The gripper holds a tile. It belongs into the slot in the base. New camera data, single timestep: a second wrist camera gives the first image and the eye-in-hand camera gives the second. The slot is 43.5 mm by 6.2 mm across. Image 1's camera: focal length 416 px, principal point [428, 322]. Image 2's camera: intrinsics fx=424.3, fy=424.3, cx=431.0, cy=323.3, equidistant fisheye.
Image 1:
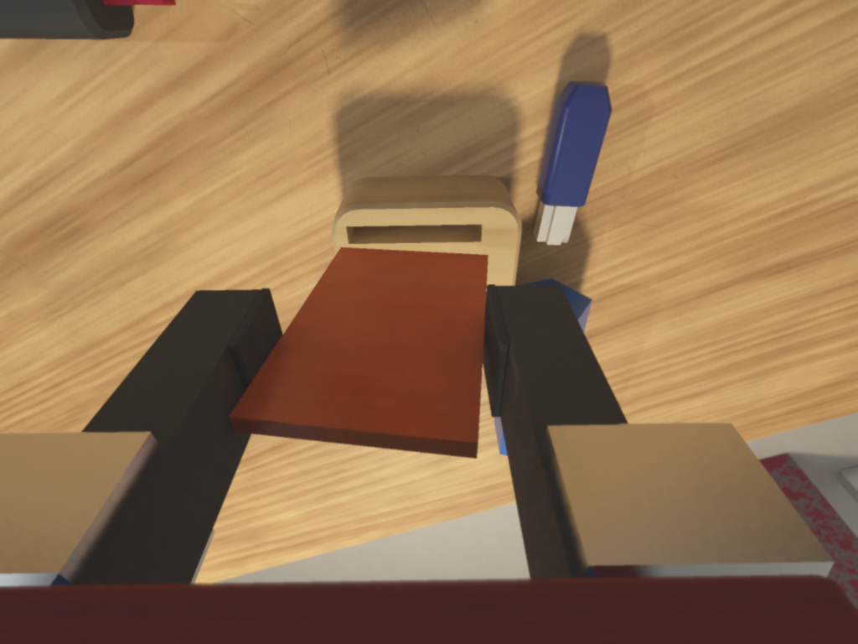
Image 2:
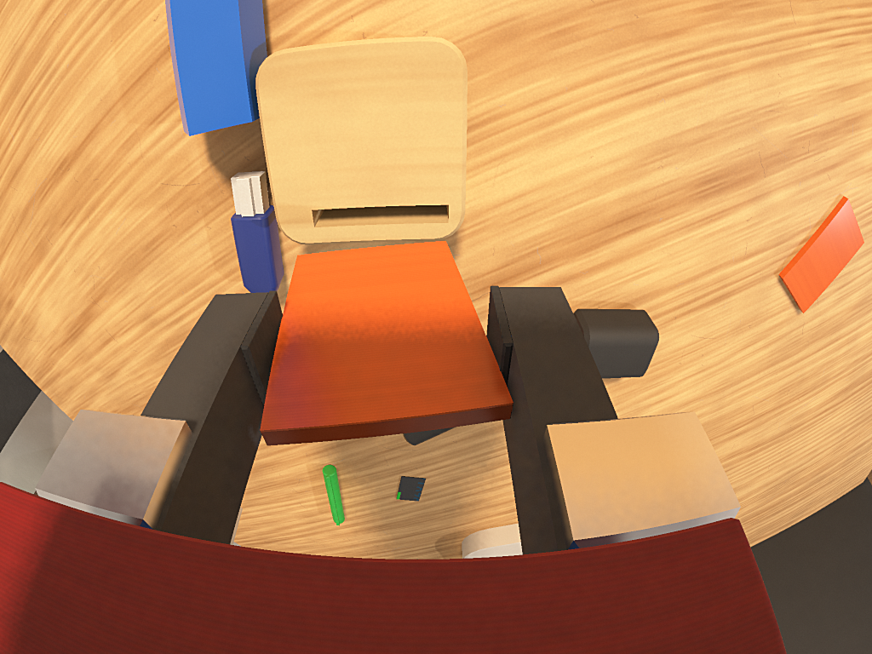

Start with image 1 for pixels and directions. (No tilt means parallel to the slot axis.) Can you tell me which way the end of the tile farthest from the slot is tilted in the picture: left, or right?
Left

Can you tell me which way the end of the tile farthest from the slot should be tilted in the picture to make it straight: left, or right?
Right

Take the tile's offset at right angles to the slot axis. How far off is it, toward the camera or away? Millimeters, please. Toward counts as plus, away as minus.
+3 mm

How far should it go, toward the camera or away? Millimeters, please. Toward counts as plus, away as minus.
-3 mm

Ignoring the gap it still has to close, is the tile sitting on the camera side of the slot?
Yes
